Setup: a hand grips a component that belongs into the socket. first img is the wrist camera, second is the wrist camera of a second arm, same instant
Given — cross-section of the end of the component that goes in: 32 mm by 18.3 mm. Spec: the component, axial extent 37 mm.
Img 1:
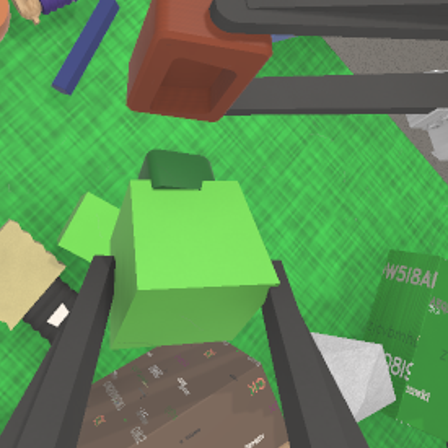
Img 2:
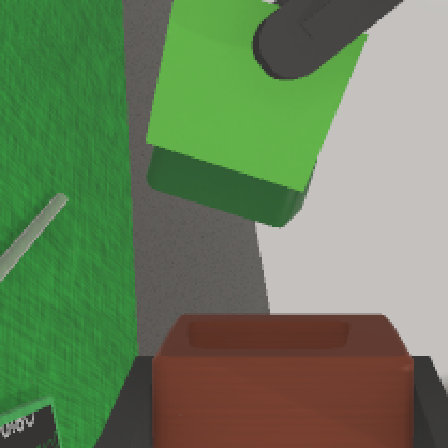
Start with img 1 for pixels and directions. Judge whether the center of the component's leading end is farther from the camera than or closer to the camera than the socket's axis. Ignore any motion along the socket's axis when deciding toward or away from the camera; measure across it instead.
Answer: farther

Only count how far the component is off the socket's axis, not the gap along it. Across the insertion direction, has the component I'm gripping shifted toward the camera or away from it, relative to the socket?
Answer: It has shifted away from the camera.

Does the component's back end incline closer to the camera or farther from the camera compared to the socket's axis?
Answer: closer

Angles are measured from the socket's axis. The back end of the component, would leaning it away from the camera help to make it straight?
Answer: Yes

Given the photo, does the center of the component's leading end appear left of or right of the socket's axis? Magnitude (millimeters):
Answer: 6.4 mm left

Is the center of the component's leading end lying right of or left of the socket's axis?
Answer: left

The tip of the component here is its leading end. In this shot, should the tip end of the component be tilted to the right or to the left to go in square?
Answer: It should be tilted to the right.

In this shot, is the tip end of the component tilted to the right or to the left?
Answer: It's tilted to the left.
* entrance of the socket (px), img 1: (192, 90)
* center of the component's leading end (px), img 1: (166, 184)
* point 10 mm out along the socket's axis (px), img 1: (191, 122)
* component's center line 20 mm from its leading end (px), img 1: (178, 249)
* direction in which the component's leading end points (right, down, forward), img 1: [-0.16, -0.73, 0.66]
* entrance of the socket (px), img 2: (268, 333)
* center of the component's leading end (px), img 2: (219, 198)
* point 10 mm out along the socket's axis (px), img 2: (268, 281)
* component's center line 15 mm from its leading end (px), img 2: (242, 124)
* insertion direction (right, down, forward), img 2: [0.00, 1.00, 0.03]
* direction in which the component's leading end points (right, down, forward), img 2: [-0.30, 0.94, 0.15]
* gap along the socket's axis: 25.1 mm
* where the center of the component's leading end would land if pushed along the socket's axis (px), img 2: (220, 327)
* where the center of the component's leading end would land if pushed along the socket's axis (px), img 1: (169, 102)

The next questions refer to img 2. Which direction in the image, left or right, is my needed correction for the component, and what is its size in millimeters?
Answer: Right, 9.2 mm
